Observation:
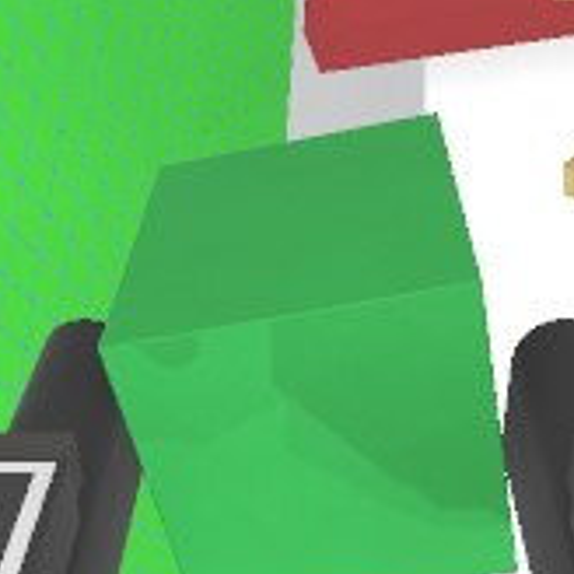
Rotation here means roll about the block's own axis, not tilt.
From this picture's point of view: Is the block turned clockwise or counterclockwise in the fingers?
Counterclockwise
